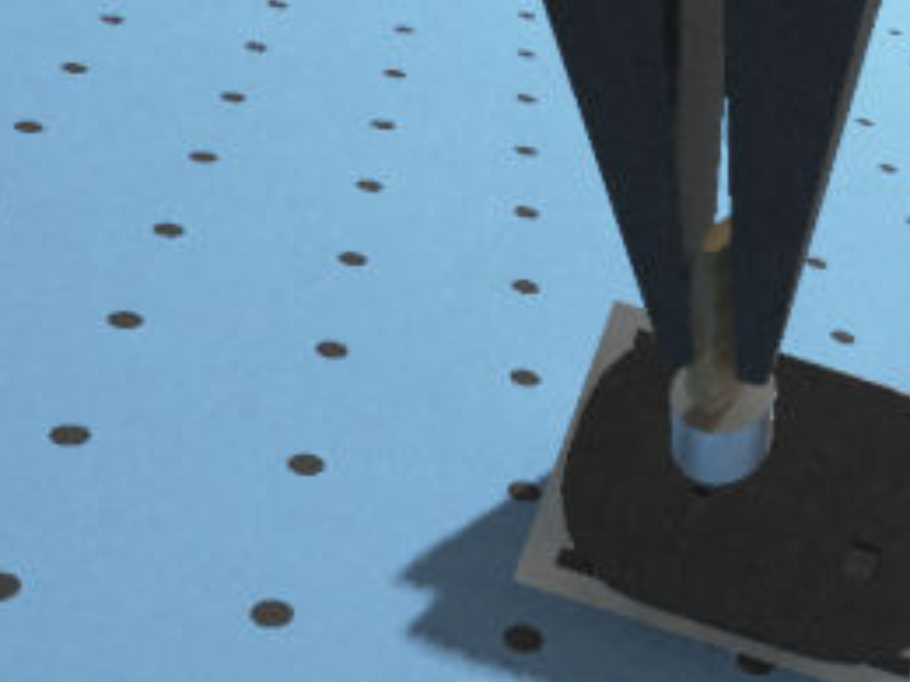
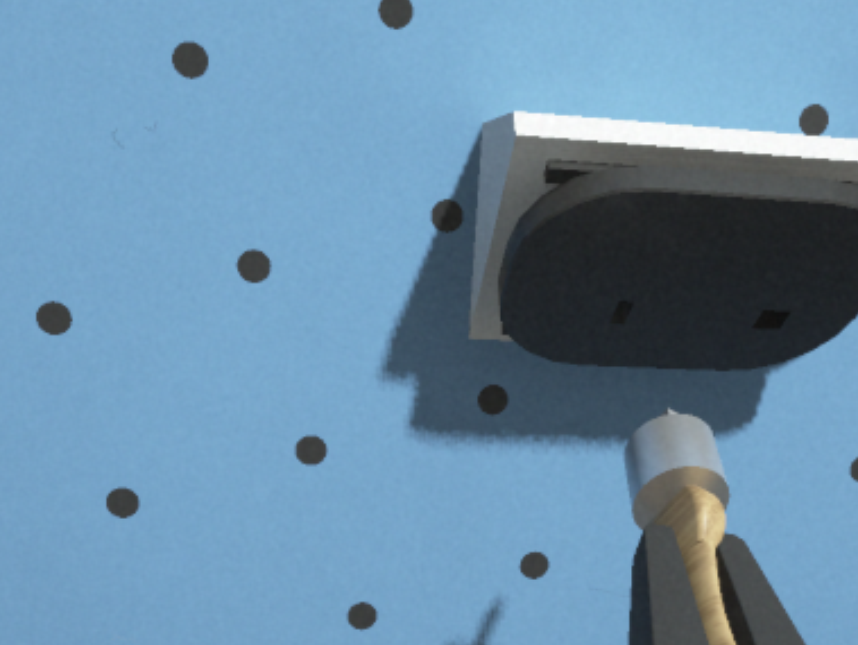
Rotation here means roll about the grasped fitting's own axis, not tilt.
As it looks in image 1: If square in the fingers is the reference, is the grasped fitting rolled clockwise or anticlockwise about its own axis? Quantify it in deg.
clockwise, 22°
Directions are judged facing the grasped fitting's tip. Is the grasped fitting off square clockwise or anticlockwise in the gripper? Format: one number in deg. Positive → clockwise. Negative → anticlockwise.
-22
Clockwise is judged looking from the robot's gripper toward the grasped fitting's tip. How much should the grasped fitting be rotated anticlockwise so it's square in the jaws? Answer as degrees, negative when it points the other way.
22
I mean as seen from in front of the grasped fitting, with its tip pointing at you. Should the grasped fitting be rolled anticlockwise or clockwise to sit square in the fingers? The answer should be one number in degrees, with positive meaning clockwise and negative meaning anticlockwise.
22
